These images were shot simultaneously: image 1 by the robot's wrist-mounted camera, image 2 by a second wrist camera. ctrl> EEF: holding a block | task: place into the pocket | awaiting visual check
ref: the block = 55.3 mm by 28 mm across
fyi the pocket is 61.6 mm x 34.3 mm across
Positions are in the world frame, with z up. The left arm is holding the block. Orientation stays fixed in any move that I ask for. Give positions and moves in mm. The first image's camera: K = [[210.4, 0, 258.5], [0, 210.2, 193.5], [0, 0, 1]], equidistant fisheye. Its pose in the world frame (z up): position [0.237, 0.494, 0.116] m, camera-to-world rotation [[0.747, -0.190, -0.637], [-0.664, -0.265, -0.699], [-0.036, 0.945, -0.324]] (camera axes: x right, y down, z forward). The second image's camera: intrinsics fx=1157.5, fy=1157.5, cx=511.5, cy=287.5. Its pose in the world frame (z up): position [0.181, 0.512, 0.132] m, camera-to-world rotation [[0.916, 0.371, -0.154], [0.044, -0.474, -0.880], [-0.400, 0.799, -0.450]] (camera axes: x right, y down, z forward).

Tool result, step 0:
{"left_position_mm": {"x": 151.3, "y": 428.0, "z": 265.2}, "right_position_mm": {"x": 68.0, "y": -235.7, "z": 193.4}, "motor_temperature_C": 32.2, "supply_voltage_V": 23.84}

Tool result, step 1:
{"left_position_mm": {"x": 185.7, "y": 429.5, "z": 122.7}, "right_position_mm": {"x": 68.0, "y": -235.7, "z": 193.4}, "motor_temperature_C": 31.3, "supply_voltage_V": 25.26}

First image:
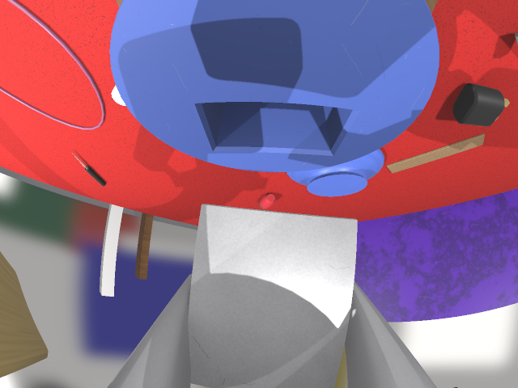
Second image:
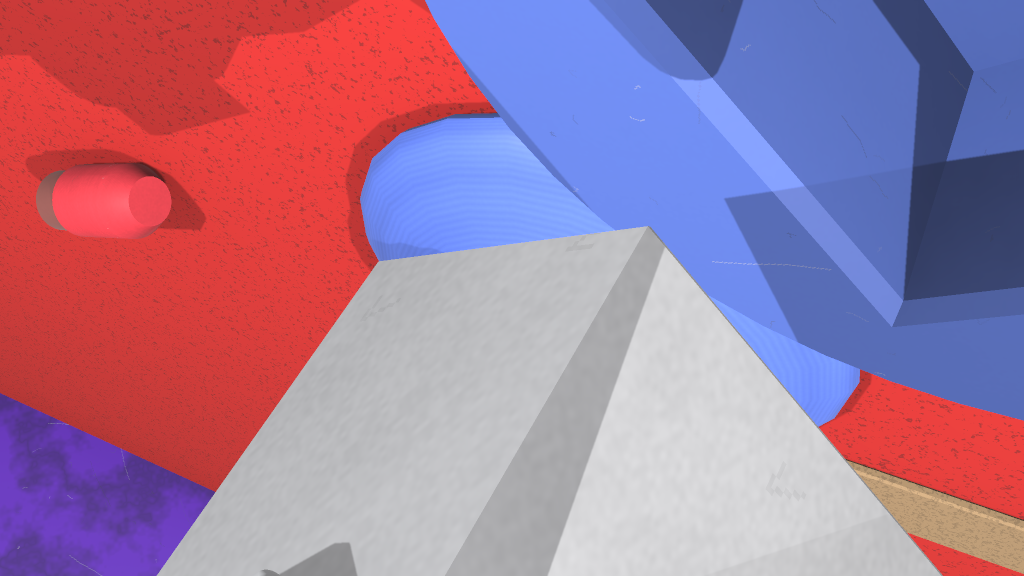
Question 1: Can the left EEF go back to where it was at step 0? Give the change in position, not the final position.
{"x": -34.4, "y": -1.5, "z": 142.5}
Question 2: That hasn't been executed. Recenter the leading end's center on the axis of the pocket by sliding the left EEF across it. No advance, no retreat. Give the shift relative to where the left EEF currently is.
{"x": 2.1, "y": 4.3, "z": 0.0}
